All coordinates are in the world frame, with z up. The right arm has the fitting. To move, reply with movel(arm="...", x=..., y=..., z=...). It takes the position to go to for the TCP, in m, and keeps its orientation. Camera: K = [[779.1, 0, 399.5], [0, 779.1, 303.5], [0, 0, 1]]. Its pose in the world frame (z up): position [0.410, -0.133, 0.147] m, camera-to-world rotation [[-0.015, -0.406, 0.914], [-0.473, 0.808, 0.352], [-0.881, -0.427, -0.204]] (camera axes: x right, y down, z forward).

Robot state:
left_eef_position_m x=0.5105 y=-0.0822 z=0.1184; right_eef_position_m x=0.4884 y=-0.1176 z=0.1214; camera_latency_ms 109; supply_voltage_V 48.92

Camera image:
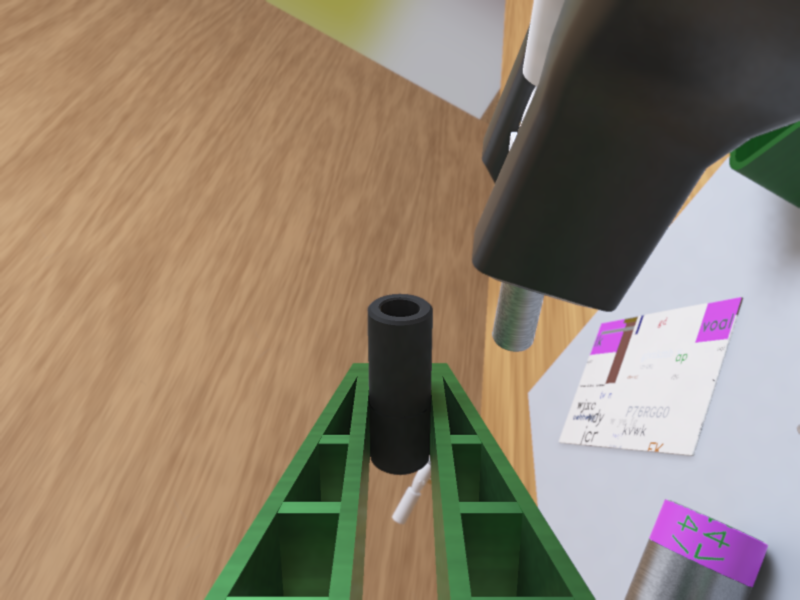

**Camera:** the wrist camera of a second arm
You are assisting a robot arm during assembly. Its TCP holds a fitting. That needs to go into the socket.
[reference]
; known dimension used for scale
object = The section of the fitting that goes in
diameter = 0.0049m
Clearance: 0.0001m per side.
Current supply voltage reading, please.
48.92 V

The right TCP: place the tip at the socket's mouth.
movel(arm="right", x=0.4979, y=-0.1113, z=0.1327)
